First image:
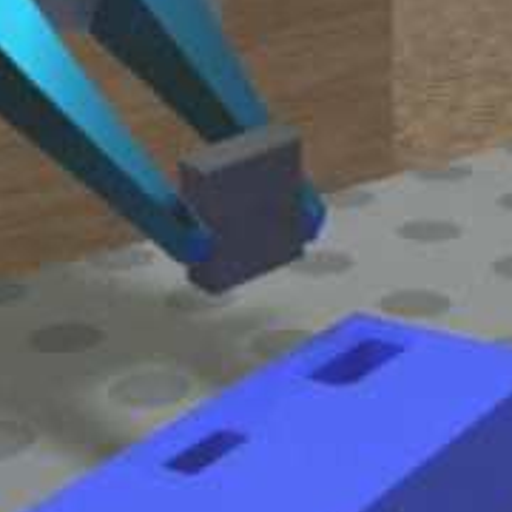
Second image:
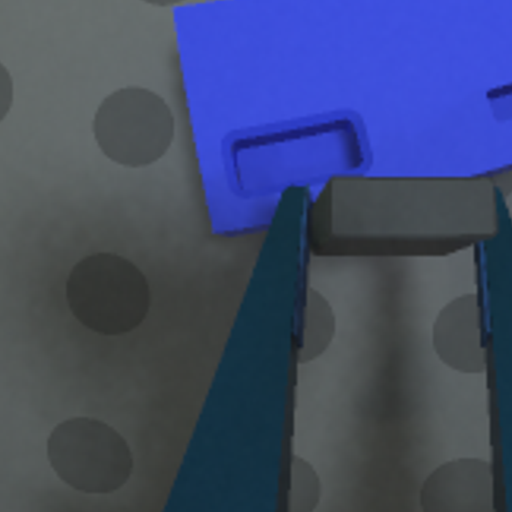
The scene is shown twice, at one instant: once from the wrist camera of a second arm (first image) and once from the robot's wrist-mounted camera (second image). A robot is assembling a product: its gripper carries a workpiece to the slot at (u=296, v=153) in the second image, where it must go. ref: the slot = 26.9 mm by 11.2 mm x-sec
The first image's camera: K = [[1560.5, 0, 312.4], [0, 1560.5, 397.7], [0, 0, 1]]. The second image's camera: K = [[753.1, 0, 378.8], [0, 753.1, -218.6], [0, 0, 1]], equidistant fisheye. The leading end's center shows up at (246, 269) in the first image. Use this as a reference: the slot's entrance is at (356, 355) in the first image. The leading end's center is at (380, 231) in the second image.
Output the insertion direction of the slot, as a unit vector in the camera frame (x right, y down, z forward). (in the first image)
[0.03, 0.90, 0.43]
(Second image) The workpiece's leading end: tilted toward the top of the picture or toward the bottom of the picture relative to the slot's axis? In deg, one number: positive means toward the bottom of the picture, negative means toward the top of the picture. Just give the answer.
5.5
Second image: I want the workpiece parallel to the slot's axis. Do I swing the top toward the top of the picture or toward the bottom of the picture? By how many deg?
5.5° down
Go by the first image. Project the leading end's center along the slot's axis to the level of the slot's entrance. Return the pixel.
(250, 353)
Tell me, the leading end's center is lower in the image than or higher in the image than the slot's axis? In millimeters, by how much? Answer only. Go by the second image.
17.0 mm lower
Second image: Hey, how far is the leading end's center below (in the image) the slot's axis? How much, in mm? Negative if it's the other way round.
17.0
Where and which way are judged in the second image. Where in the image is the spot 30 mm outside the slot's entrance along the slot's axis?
(296, 131)
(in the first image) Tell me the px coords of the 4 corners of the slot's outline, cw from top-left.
(299, 371), (367, 328), (411, 339), (343, 383)
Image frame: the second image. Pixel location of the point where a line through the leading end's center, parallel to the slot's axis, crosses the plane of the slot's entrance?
(370, 233)
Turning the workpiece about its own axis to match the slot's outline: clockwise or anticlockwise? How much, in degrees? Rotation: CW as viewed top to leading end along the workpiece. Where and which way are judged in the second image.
14.5° anticlockwise
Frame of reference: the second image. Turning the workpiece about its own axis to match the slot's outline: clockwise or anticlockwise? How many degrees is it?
14.5° anticlockwise
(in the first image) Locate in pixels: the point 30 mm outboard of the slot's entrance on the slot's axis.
(353, 222)
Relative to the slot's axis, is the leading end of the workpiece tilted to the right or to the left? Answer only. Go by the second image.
left
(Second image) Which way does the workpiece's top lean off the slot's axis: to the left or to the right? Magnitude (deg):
4.6° right
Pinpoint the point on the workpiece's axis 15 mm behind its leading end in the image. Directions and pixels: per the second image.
(396, 220)
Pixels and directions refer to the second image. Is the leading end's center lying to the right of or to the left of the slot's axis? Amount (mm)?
15.6 mm right
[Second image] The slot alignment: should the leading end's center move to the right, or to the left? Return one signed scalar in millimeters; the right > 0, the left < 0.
-15.6
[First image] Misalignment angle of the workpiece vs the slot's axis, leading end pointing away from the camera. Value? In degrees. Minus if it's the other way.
7.2
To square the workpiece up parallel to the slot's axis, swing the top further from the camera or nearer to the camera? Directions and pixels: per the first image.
further
